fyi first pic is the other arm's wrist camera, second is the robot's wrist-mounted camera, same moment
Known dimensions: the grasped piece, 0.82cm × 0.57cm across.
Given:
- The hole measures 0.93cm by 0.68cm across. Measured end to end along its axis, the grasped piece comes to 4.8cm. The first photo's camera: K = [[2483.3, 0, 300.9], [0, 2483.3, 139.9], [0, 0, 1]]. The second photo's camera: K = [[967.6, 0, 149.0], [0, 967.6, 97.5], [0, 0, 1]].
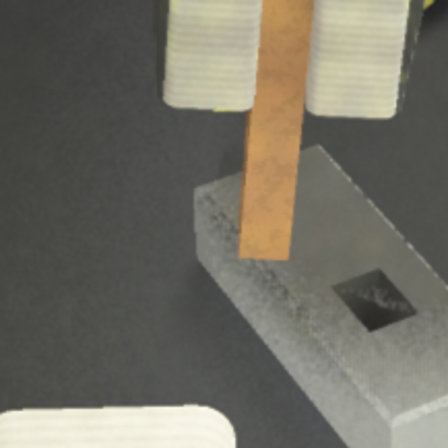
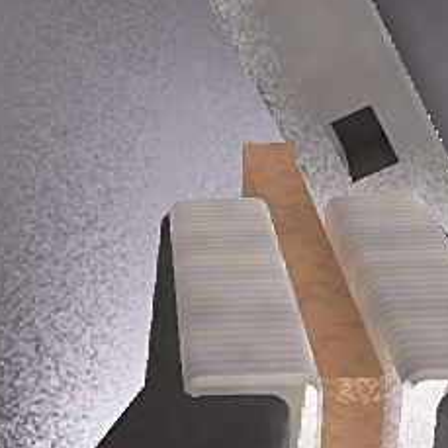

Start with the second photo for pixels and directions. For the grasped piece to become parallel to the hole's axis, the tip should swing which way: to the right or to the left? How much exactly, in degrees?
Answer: Right, 6°

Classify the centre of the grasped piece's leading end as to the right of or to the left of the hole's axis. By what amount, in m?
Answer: Left, 0.0127 m

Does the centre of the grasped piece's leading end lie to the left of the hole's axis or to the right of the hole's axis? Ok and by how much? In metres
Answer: Left, 0.0127 m

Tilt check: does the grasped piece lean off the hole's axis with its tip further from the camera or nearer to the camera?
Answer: Further

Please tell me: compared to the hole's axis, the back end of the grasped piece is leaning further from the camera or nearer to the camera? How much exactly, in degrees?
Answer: Nearer, 2°

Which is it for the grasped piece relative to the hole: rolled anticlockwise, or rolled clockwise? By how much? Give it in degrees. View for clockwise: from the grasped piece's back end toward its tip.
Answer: Clockwise, 28°

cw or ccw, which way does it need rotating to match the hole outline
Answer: ccw

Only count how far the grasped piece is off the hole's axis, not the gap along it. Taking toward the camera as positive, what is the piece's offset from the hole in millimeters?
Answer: 3.0 mm

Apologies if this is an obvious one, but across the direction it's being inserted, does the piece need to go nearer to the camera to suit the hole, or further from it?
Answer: further
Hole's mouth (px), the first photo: [374, 299]
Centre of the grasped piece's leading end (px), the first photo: [263, 237]
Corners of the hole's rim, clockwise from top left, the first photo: [330, 286], [379, 267], [419, 313], [369, 332]
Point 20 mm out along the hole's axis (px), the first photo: [376, 168]
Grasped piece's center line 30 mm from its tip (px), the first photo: [283, 18]
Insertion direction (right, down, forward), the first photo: [0.01, 0.78, 0.62]
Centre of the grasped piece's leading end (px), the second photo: [265, 174]
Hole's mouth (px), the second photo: [361, 144]
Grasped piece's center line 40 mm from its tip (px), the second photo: [326, 363]
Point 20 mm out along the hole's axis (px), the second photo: [384, 219]
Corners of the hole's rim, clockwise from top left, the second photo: [322, 126], [370, 104], [400, 162], [352, 182]
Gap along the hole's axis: 0.0098 m
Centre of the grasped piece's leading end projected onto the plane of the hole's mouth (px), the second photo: [262, 140]
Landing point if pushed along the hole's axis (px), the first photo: [264, 300]

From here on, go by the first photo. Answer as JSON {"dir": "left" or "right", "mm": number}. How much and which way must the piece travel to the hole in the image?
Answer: {"dir": "right", "mm": 13.0}

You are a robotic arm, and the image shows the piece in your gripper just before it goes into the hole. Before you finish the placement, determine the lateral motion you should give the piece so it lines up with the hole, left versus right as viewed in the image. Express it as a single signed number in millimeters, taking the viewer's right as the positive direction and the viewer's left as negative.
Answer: +13.0 mm
